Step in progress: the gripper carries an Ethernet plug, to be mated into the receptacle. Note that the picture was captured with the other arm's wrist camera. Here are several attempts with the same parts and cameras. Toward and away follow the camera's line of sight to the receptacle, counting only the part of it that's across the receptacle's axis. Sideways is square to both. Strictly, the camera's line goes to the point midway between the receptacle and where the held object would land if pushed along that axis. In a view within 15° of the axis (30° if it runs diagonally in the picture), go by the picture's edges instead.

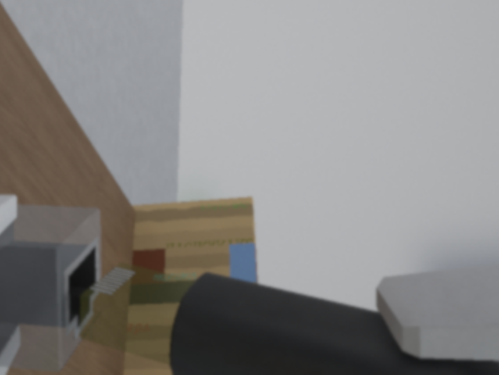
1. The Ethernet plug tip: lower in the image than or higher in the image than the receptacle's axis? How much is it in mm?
lower, 2.0 mm
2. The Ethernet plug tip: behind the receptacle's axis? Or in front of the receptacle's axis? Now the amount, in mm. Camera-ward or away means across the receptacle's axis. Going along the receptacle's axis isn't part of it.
in front, 1.4 mm
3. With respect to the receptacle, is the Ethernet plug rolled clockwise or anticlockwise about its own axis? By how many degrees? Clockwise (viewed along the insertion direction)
anticlockwise, 2 degrees
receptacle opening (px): (82, 282)
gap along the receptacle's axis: 3.4 mm

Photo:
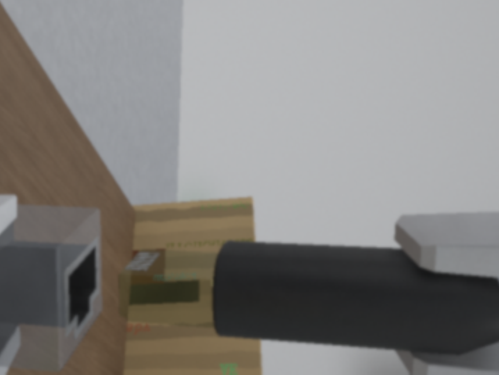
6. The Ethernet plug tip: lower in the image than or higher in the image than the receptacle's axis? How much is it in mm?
higher, 0.8 mm
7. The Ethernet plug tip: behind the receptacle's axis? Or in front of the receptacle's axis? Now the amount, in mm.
behind, 4.7 mm
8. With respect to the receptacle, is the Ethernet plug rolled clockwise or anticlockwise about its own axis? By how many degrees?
clockwise, 2 degrees
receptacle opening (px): (82, 282)
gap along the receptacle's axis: 6.3 mm
